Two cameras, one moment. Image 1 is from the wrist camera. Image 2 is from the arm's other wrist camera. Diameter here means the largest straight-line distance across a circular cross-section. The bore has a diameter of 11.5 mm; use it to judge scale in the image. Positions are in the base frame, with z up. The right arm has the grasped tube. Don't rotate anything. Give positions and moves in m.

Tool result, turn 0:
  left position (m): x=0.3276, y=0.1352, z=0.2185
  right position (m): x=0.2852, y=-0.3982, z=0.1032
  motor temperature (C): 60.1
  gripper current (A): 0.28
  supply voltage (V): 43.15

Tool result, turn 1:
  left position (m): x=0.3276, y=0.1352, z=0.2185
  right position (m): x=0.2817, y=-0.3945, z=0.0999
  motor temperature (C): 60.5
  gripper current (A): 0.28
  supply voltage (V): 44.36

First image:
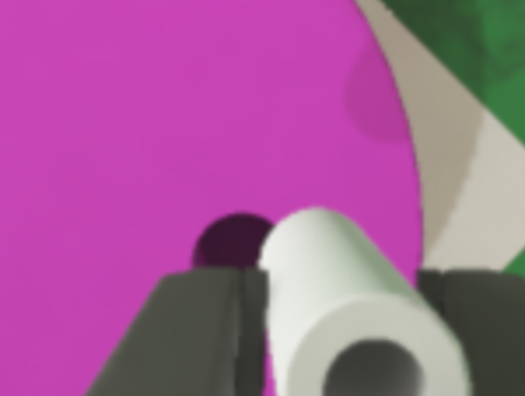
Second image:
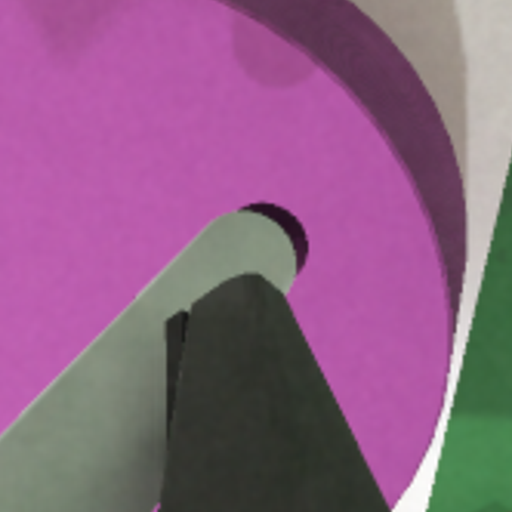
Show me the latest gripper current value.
0.28 A
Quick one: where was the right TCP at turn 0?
x=0.2852, y=-0.3982, z=0.1032
